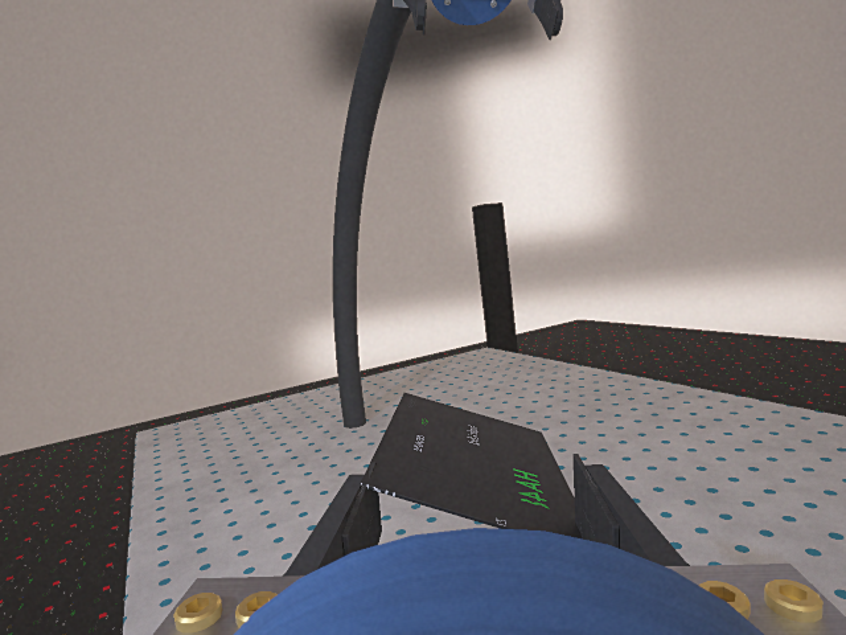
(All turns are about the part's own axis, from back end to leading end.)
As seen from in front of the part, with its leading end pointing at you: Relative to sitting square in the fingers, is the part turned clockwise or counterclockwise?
Counterclockwise
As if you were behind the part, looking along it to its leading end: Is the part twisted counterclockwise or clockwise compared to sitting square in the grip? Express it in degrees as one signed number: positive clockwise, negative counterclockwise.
19
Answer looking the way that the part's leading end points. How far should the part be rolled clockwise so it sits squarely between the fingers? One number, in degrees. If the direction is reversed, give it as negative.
-19
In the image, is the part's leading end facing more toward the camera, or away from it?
Away
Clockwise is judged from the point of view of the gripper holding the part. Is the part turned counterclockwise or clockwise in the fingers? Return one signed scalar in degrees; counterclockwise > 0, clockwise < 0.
-19
